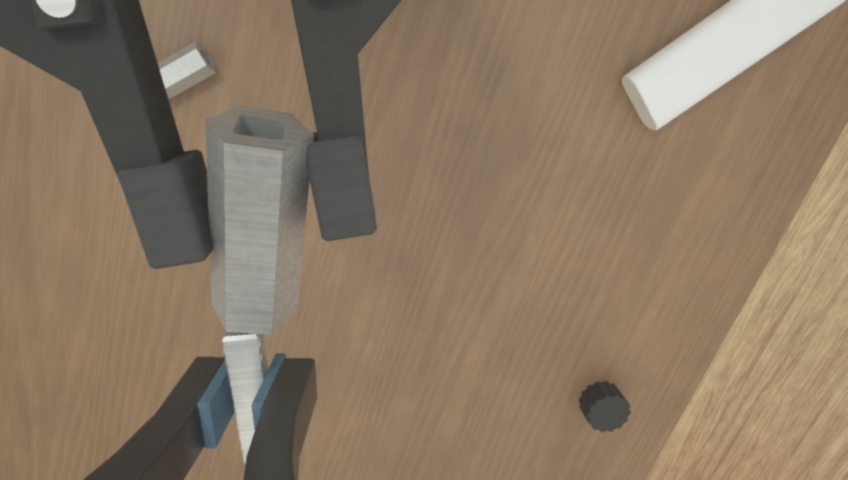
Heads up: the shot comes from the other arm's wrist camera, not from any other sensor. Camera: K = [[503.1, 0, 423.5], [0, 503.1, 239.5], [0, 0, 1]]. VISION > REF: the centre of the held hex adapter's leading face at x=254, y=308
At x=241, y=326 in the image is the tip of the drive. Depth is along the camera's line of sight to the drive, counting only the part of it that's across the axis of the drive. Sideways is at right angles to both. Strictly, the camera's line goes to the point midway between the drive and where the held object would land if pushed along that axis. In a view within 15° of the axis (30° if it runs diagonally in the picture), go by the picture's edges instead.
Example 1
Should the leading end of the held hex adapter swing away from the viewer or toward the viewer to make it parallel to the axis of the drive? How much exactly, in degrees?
toward, 11°

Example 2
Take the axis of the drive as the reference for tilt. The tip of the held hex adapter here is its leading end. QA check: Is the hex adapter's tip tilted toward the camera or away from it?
The tip is tilted 11° away from the camera.

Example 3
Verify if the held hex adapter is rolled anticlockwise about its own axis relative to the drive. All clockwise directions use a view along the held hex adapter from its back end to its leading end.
no

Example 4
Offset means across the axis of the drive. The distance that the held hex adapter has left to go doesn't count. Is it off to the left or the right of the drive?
right

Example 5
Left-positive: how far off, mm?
-2.7 mm

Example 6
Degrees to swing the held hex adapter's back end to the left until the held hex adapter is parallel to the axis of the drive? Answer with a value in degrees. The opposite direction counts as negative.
6

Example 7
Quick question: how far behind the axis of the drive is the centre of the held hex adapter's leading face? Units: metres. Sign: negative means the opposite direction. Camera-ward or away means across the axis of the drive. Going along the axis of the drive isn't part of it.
0.0027
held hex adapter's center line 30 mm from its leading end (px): x=259, y=164
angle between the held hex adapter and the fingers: 24°
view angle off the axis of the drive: 54°
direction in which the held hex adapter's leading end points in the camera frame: [-0.21, 0.80, 0.56]
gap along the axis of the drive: 0.0016 m
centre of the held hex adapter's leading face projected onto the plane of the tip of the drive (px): x=255, y=315
